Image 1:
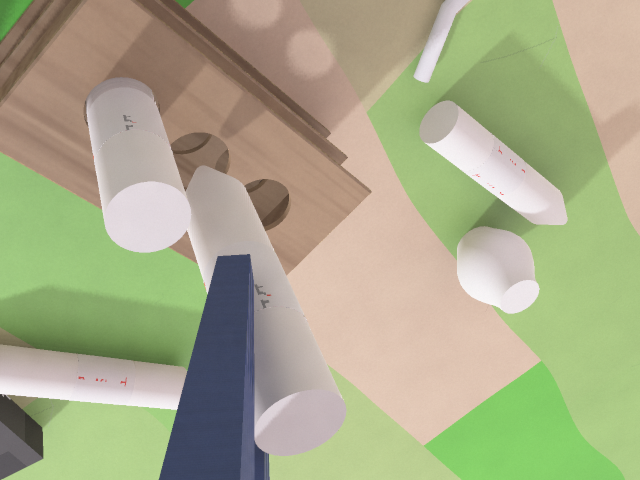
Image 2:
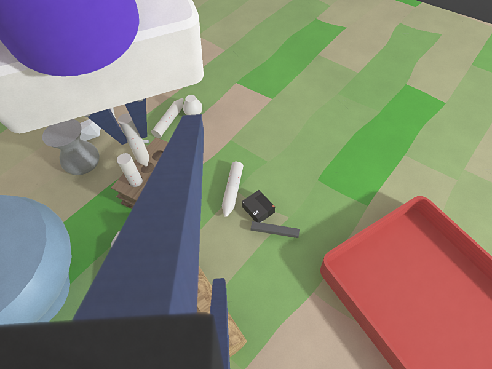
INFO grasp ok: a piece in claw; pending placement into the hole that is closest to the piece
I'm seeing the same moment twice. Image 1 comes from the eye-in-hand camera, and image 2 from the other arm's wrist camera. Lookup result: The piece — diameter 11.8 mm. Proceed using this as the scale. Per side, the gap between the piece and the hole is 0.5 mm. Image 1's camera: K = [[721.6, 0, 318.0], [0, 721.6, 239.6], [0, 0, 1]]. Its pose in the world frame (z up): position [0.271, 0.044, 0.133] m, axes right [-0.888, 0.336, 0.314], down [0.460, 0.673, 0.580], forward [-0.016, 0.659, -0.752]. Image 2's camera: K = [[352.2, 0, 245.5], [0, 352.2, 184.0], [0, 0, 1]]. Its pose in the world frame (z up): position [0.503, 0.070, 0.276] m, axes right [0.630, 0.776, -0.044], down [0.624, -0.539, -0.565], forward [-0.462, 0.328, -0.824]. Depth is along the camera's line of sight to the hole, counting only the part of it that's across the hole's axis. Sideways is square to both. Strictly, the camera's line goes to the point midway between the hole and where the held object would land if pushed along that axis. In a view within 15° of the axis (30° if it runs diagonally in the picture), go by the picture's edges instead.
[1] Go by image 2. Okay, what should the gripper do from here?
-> It's lined up and straight, so push it straight in.
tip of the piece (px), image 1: (202, 172)
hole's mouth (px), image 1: (197, 162)
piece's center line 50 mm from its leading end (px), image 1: (278, 366)
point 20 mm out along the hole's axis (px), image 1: (219, 223)
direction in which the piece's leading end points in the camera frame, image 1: [-0.32, -0.58, 0.75]
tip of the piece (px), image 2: (146, 165)
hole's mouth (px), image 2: (147, 167)
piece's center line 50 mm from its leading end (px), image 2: (129, 127)
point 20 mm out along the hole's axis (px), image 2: (141, 154)
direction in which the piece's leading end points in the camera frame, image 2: [0.04, 0.57, 0.82]
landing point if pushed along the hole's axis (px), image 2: (147, 167)
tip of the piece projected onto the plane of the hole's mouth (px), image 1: (199, 162)
